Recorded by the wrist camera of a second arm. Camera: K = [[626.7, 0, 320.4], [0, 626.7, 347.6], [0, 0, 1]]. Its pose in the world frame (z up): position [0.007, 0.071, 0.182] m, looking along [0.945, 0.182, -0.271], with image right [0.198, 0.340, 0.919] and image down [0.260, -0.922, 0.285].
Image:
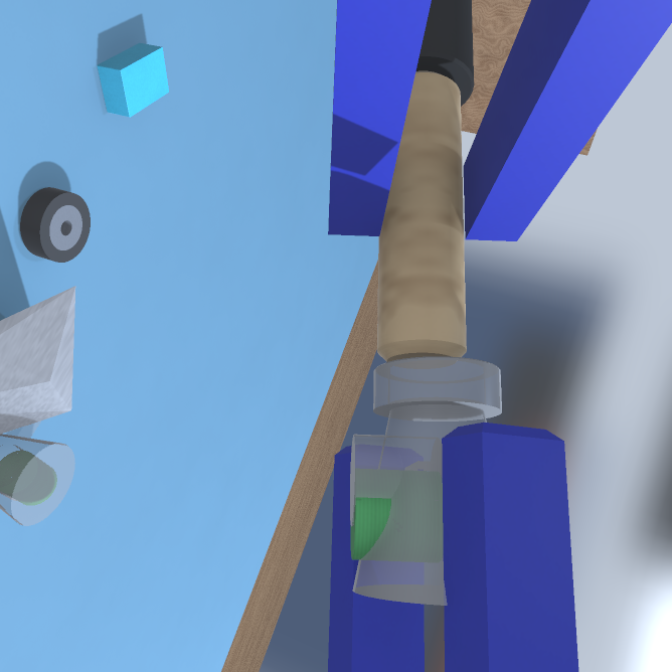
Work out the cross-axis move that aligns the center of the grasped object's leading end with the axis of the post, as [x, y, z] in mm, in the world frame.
[-1.9, -0.9, -2.7]

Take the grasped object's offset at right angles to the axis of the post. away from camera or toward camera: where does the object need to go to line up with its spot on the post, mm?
toward camera, 2 mm

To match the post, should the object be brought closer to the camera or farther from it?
Closer

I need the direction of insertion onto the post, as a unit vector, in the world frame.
[0.00, 0.95, -0.31]

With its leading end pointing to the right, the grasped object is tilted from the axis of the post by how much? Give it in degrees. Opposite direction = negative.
0

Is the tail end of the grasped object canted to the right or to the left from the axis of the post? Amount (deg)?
0°

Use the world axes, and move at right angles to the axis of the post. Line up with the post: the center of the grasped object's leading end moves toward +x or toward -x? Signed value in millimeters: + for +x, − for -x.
-2
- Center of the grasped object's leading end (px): (436, 371)
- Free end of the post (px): (421, 361)
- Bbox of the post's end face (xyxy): [387, 352, 456, 369]
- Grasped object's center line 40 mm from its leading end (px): (438, 583)
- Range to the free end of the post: 12.6 cm
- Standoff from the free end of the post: 2 mm
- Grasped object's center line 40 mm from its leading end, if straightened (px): (438, 583)
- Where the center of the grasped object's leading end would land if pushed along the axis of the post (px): (436, 363)
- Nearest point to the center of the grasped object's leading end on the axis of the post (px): (421, 369)
